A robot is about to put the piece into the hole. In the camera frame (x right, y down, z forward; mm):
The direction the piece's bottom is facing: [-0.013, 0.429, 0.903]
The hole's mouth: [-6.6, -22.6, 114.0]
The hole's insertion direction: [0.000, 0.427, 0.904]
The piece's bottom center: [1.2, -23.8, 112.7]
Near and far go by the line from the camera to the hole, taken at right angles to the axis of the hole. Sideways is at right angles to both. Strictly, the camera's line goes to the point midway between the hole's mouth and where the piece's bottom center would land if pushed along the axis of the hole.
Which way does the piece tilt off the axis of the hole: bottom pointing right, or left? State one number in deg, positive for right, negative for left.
-1

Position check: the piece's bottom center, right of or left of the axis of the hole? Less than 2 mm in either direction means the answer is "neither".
Right

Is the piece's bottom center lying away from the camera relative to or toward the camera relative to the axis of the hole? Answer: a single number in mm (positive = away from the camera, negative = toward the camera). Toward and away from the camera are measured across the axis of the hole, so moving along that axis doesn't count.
+0.2
